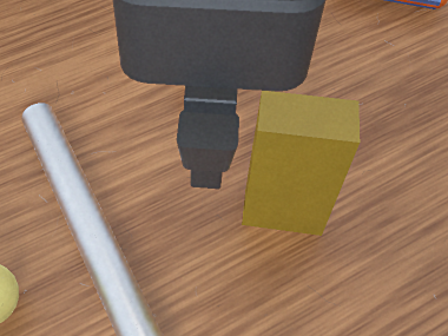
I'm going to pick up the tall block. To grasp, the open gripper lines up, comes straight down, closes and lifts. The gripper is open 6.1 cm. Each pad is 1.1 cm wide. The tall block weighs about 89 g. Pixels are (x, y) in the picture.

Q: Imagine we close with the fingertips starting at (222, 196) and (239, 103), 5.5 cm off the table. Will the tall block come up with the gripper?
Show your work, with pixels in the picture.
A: Way in: clear.
Between the pads: nothing. They close 0.5 cm to the side of it.
Answer: No.
